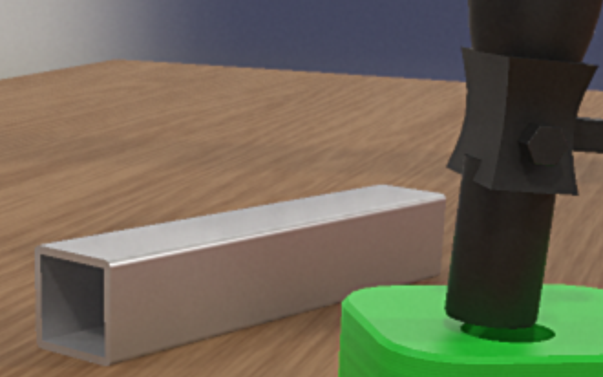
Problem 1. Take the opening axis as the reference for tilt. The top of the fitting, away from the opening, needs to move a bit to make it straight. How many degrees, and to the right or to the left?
3° to the left

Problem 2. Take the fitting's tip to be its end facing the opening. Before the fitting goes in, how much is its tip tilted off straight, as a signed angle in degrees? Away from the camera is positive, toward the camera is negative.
-2°

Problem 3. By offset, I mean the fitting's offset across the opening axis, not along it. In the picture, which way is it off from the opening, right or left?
left

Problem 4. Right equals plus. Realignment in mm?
3 mm

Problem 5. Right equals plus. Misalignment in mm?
-3 mm
